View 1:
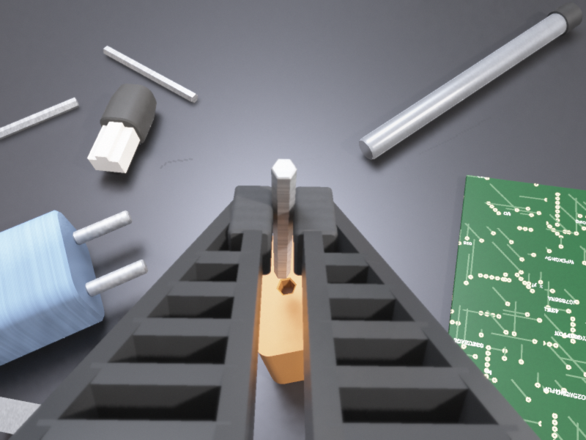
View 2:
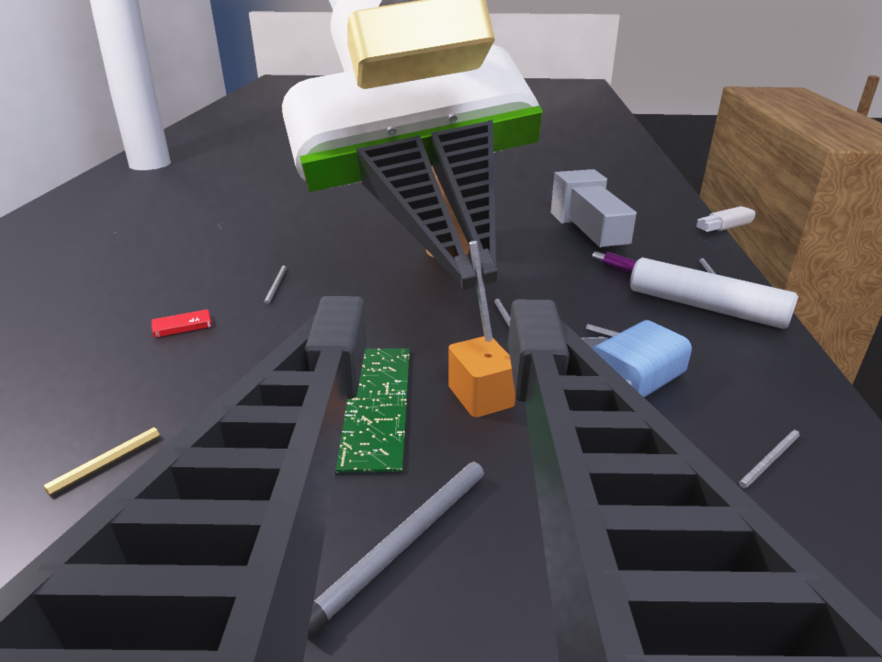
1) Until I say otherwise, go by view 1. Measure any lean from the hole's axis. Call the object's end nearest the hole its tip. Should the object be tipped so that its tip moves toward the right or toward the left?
Its tip should move toward the right.
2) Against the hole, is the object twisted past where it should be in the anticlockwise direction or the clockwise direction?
clockwise
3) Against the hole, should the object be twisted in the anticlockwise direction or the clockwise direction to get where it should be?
anticlockwise
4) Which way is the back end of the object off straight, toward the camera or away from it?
Toward the camera, by 10°.
